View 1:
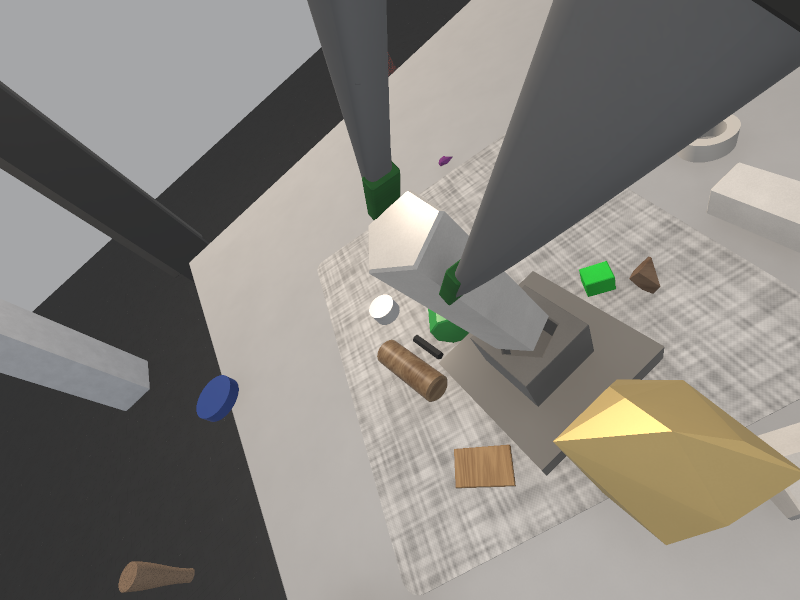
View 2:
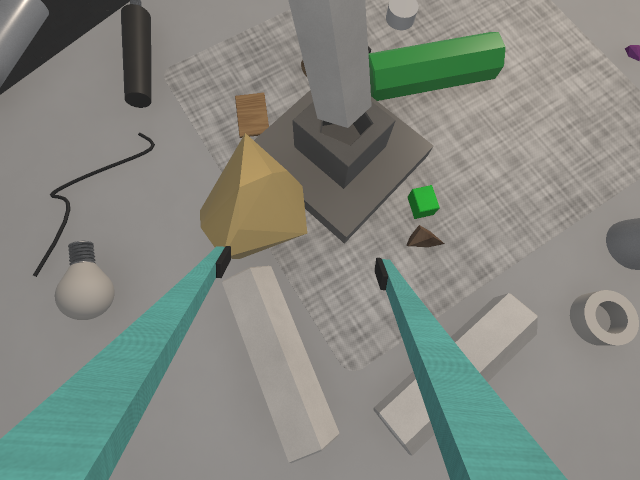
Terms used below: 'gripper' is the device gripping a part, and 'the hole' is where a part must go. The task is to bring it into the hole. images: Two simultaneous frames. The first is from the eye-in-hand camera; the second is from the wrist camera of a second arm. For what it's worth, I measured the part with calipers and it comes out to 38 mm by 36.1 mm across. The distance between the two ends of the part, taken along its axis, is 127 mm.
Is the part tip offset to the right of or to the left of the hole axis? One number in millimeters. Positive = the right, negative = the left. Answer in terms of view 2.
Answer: -2.2
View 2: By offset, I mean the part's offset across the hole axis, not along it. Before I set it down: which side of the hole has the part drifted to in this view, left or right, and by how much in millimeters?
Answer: Left, 2.2 millimeters
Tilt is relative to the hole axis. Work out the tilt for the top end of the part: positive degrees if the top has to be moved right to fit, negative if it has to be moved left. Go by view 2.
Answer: +12°
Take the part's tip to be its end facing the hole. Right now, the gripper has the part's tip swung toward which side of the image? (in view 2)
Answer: Right
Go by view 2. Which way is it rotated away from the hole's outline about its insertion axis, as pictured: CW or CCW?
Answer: CW
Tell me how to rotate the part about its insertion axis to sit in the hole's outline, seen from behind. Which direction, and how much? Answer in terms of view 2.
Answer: Counterclockwise, 2 degrees
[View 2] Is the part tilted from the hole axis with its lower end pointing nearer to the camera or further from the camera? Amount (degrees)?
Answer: Nearer, 6 degrees
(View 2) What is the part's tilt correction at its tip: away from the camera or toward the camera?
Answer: The tip needs 6° away from the camera.
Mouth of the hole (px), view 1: x=525, y=331
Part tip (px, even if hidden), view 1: x=517, y=325
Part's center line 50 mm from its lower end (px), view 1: x=483, y=298
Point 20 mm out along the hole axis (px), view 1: x=518, y=317
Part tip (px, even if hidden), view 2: x=343, y=107
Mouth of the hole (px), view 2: x=344, y=120
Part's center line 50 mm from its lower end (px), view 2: x=333, y=46
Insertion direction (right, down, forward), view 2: [-0.03, 0.28, 0.96]
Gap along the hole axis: 12.8 mm
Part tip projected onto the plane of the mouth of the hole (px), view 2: x=341, y=117
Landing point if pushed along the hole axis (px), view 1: x=522, y=334
